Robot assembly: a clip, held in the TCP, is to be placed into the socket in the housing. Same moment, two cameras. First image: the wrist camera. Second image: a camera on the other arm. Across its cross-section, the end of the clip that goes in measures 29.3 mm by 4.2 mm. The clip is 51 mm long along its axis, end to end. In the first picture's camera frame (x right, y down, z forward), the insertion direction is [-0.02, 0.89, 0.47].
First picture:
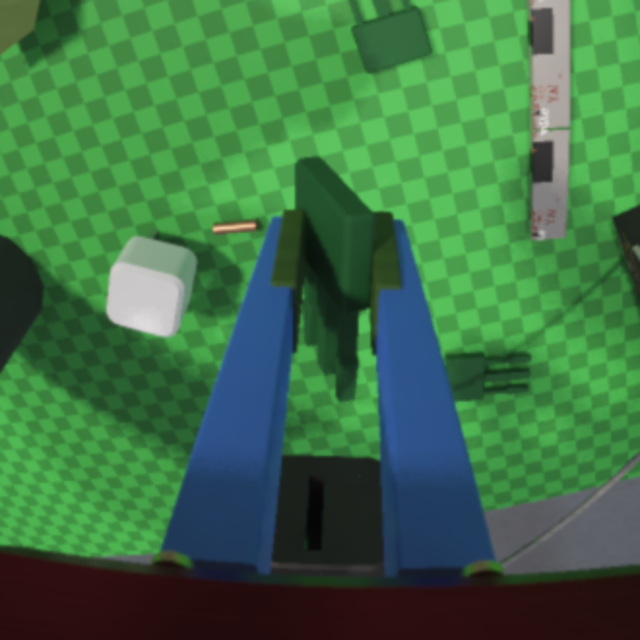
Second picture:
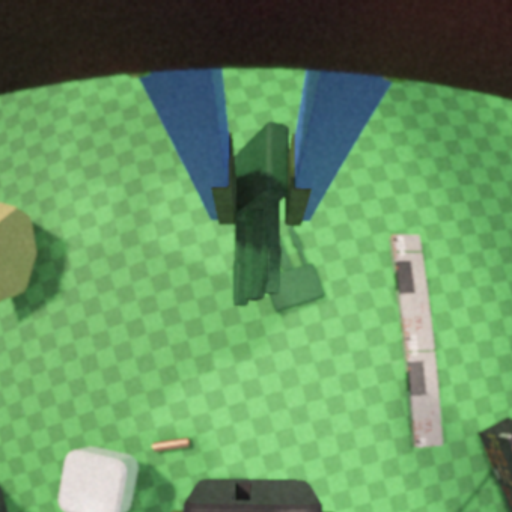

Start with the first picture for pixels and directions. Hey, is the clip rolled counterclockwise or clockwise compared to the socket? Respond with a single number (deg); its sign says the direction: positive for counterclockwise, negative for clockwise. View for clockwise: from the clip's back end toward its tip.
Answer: 21.9
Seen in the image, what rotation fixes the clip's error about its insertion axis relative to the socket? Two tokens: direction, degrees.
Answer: clockwise 21.9
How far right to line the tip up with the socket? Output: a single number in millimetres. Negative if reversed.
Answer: -3.0
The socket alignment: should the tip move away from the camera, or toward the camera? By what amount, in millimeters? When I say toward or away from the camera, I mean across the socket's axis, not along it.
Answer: Toward, 0.5 mm
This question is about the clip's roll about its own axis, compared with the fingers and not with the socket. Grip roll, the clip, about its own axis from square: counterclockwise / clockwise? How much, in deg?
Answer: Counterclockwise, 21.9°
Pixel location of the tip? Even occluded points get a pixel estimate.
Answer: (328,368)
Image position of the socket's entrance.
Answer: (315,511)
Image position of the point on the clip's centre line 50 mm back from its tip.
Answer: (332,189)
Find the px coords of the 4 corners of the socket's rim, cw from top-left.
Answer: (308,475), (324,475), (321,551), (304,550)
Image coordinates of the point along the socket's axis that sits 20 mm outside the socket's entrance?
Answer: (315,468)
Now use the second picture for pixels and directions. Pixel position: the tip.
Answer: (254,299)
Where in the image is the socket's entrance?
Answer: (242,490)
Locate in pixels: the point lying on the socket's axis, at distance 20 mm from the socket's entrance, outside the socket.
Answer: (243,423)
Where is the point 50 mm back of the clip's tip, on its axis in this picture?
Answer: (256,147)
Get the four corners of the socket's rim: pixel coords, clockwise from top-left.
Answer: (235,482), (251,482), (250,500), (232,500)
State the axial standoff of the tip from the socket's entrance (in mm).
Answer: 56.9 mm
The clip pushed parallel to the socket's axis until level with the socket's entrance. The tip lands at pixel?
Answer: (252,490)
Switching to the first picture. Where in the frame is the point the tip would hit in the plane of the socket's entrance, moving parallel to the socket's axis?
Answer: (324,510)
